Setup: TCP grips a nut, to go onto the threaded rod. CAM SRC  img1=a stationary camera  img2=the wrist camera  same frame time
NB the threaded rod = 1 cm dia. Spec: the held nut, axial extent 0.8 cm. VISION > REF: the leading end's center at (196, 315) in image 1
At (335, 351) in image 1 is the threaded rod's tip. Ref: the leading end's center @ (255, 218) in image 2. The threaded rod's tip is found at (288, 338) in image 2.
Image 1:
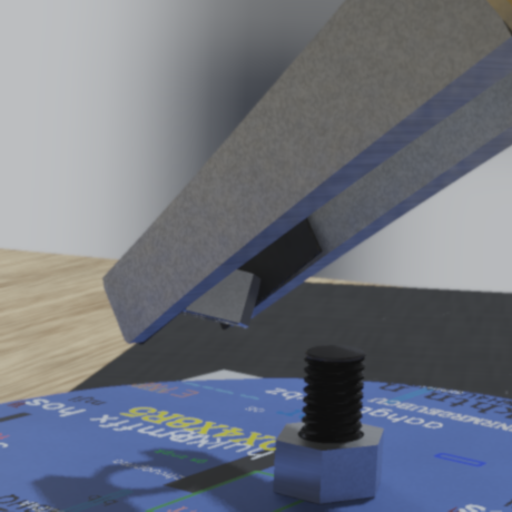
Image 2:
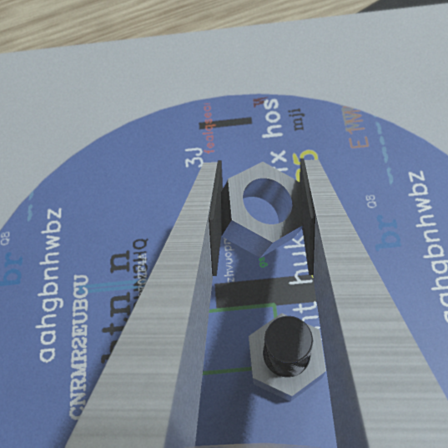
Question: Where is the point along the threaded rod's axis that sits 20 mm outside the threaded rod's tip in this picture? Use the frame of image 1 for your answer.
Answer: (342, 227)
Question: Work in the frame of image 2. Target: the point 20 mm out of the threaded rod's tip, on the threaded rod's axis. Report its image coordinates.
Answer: (292, 309)
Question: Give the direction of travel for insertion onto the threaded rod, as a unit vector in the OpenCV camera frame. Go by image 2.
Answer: [0.07, 0.42, 0.90]
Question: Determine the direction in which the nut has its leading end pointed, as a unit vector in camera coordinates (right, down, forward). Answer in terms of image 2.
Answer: [-0.24, 0.42, 0.87]
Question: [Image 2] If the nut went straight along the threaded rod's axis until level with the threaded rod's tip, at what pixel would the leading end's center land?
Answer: (255, 223)
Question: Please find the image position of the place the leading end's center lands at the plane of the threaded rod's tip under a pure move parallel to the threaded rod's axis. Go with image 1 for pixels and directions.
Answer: (196, 331)
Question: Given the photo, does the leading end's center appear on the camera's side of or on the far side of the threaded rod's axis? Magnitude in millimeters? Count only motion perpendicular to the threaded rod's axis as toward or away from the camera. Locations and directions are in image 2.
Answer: 25.3 mm to the far side
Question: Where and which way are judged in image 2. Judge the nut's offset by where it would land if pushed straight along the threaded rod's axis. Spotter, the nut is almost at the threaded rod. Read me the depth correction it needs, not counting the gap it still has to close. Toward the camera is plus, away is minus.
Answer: +25.3 mm
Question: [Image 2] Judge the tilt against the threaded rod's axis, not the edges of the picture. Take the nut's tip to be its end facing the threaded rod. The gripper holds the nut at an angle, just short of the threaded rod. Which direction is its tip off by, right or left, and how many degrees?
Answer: Left, 18.1 degrees
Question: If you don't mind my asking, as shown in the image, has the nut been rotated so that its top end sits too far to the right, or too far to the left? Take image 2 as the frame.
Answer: Its top end sits 18.1° too far to the right.
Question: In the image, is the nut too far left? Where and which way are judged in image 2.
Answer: Yes
